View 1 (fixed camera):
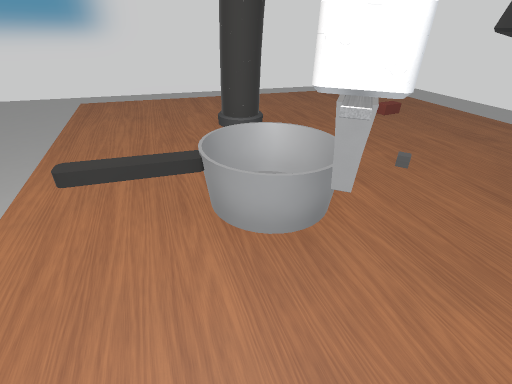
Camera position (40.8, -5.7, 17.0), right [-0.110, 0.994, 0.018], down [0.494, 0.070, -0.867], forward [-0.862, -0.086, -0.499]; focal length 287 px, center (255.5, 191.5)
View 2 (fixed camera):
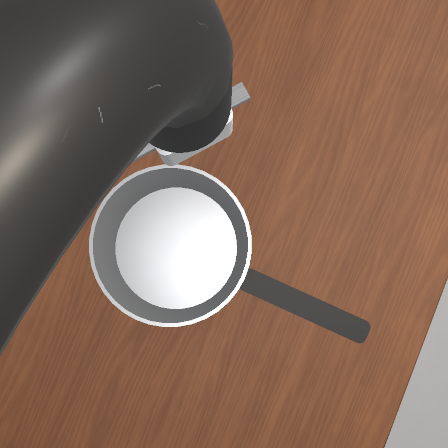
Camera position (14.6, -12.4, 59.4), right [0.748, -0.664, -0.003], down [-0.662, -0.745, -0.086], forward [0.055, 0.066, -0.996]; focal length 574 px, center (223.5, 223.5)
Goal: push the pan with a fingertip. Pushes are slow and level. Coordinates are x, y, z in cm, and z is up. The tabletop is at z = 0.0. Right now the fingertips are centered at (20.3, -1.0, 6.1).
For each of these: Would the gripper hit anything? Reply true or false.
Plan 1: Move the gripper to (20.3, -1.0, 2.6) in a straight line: false
